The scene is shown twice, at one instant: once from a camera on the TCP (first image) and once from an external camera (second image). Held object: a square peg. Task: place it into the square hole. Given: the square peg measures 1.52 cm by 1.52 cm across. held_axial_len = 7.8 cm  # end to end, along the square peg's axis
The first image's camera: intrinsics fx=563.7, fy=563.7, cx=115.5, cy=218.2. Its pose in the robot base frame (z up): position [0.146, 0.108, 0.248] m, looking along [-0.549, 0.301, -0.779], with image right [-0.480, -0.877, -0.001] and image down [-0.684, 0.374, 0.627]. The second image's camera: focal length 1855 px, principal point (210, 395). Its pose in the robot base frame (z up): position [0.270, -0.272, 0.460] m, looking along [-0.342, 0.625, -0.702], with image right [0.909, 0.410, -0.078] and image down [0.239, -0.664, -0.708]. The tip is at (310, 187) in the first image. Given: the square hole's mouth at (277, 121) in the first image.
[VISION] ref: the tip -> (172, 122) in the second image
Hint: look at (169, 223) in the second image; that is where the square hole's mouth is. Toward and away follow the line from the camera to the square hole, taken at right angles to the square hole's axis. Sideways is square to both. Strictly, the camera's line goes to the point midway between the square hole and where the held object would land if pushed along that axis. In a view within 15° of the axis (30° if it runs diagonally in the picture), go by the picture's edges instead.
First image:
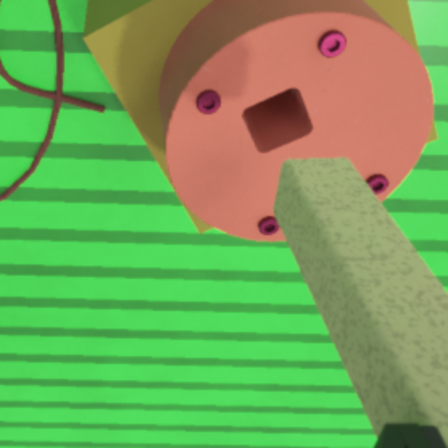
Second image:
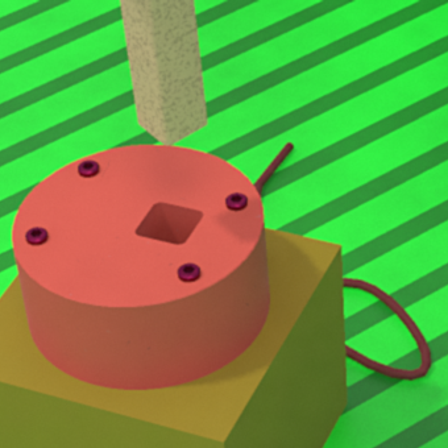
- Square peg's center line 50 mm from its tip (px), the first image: (413, 364)
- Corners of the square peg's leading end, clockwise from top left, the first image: (282, 159), (351, 157), (335, 213), (271, 215)
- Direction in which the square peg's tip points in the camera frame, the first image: [-0.04, -0.59, 0.81]
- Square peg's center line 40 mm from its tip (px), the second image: (157, 7)
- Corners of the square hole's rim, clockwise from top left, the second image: (156, 200), (206, 212), (182, 246), (132, 234)
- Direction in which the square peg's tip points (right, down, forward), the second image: [0.09, 0.66, 0.74]
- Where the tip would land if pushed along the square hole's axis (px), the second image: (184, 227)
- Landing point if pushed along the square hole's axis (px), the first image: (273, 106)
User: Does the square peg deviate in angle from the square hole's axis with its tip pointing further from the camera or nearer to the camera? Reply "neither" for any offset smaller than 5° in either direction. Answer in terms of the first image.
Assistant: neither
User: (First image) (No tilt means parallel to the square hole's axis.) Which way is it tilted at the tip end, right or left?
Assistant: left
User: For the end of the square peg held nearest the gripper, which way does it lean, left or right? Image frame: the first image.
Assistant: right
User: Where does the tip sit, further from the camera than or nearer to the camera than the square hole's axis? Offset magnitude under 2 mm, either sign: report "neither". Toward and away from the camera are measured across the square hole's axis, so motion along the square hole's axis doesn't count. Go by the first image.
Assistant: Nearer
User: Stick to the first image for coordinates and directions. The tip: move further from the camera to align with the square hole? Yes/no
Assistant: Yes
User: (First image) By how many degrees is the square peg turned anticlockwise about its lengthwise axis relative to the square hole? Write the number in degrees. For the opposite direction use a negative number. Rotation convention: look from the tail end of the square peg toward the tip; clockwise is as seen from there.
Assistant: -28
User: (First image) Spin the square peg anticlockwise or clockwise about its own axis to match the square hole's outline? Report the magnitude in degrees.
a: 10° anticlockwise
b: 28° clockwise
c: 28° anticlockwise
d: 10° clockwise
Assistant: c
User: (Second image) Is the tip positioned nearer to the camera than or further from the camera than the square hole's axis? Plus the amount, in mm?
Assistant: Nearer, 2.9 mm
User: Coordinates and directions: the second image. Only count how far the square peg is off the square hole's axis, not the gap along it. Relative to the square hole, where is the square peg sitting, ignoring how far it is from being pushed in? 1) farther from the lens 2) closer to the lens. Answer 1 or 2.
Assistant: 2
